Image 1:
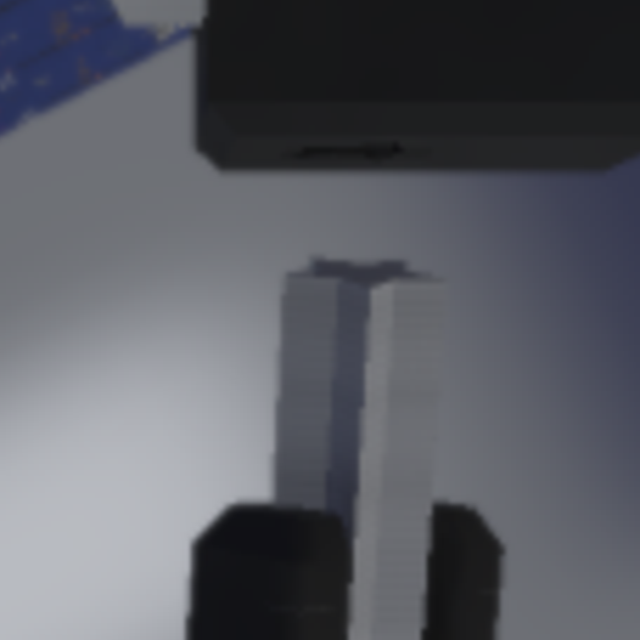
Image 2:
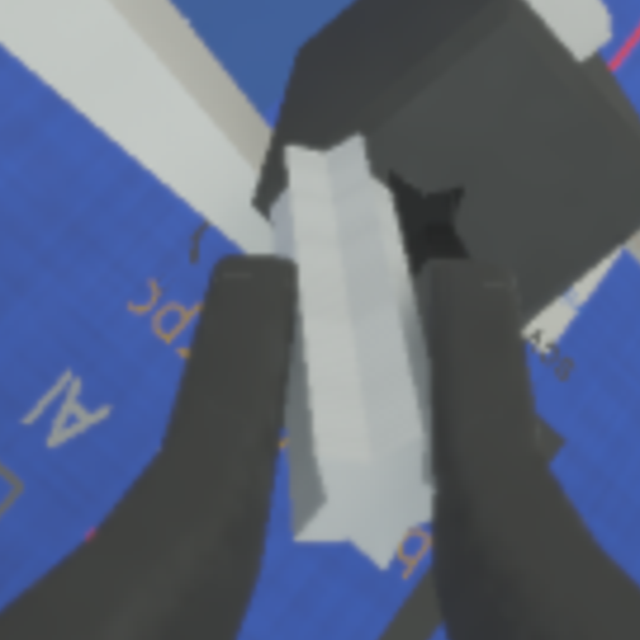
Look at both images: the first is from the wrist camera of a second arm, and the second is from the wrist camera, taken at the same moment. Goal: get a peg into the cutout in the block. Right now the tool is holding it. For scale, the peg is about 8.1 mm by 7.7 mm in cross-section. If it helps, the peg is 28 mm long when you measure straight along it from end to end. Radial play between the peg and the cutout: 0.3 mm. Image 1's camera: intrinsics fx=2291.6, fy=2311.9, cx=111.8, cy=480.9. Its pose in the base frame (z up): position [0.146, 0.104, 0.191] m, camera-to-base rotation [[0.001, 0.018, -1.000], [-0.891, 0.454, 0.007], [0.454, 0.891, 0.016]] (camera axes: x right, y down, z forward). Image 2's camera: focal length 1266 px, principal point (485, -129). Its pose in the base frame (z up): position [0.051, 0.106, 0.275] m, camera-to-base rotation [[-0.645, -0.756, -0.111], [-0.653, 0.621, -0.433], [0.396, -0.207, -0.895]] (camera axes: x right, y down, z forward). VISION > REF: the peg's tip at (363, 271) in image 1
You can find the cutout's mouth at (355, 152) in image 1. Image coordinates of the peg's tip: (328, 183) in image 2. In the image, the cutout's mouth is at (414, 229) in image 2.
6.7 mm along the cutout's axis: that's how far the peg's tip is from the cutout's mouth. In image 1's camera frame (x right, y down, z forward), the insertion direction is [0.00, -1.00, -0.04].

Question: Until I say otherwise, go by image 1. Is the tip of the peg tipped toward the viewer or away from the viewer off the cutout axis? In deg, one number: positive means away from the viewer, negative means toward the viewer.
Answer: -13

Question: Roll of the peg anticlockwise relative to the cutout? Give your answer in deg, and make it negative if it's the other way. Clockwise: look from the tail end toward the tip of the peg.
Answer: 19

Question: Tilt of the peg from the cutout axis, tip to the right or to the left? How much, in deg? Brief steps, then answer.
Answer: Tip at (363, 271)
10 mm back along its center line: (350, 467)
If it were straight, that would be at (362, 474)
The difference has a component of 11.5 px to the left
At about 19.98 px/mm, that's 11.5 / 19.98 = 0.6 mm
Its tail end leans asin(0.6 / 10) = 3° that way, so its tip points to the right
Answer: Right, 3°

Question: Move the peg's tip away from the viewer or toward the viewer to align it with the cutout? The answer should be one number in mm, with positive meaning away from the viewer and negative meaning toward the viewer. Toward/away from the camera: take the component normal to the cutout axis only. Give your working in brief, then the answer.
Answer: Image 1: tip at (363, 271), cutout at (355, 152)
Image 2: tip at (328, 183), cutout at (414, 229)
Let g be the gap along the axis, d the offset away from image 1's camera, and s the offset to the right in image 1
s ≈ 0.4 mm
In image 1 it looks 5.8 mm out along the axis: 0.99 g + 0.1 d = 5.8
In image 2 it looks -5.7 mm across the axis (right is positive): 0.7 d + 0.71 s = -5.7
Solving: g = 6.7 mm, d = -8.5 mm
Answer: 8.5

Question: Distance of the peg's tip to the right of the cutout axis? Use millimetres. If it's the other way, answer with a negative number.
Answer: 0.4
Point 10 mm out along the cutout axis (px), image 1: (354, 342)
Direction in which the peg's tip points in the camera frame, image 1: [0.03, -0.96, -0.27]
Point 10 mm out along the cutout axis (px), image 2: (417, 289)
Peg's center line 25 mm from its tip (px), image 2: (369, 454)
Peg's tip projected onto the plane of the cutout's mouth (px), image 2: (333, 150)
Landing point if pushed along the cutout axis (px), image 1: (363, 134)

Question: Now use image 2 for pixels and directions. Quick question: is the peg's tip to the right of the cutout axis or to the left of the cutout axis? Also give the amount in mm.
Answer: Left, 6.2 mm

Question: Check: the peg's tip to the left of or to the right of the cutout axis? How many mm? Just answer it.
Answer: Left, 6.2 mm

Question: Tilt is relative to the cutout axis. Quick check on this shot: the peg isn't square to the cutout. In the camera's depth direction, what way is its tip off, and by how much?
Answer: Toward the camera, 11°

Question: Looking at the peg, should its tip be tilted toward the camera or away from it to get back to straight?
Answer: away

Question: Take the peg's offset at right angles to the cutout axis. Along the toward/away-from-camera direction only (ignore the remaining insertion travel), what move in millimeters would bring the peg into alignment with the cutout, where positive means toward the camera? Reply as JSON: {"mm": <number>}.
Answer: {"mm": -5.9}

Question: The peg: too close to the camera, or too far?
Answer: Too close
